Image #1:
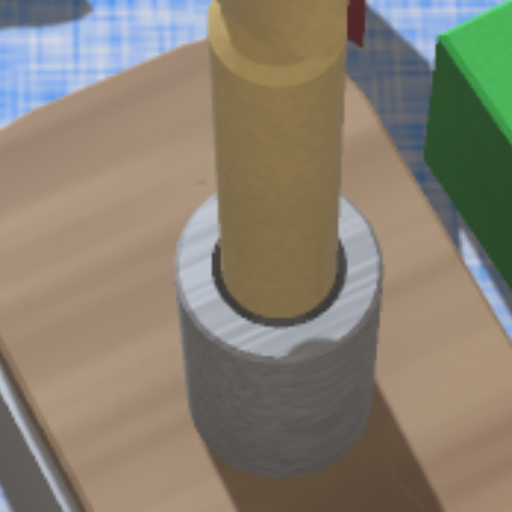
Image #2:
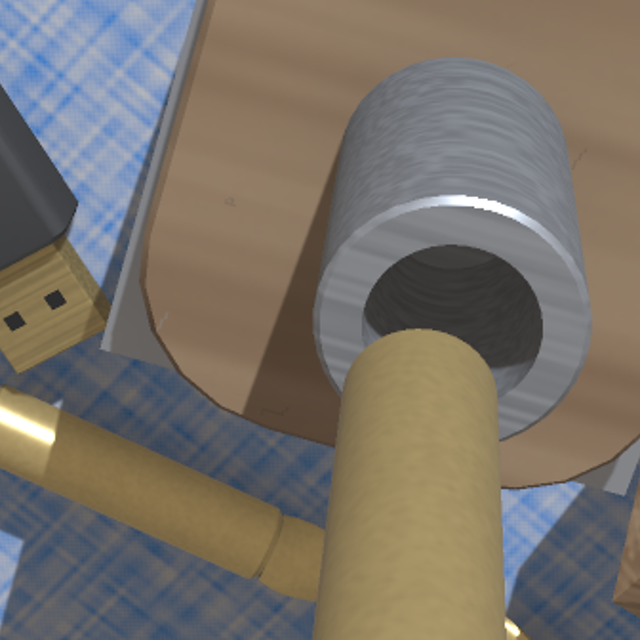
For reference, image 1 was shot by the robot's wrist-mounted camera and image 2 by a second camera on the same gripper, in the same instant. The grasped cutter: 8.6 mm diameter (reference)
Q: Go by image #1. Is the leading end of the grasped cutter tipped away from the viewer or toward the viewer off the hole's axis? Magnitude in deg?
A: 0°

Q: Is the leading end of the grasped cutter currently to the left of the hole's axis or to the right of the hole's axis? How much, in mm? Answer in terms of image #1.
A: 0.0 mm

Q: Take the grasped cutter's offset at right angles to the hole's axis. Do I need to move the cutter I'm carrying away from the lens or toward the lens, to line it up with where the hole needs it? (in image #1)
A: I need to move it away from the lens.

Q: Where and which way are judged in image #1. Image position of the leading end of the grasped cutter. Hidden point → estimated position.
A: [279, 270]

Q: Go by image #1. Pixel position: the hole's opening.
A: [279, 265]

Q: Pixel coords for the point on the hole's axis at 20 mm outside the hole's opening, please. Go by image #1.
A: [278, 141]

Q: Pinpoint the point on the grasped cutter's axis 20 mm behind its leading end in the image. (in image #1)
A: [278, 143]

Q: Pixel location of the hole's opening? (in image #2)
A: [452, 328]

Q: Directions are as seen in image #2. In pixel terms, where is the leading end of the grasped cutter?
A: [420, 392]

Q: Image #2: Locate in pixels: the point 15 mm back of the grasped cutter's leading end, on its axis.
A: [413, 538]

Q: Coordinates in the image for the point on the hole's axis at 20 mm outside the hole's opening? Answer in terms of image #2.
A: [450, 513]

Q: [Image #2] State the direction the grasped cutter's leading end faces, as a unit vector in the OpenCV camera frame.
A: [0.02, -0.32, 0.95]

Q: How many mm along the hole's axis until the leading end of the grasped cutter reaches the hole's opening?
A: 4.4 mm

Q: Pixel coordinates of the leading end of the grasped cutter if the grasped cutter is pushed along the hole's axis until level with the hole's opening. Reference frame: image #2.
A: [421, 356]

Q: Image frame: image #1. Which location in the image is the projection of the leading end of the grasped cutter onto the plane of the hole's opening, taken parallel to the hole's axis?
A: [279, 295]
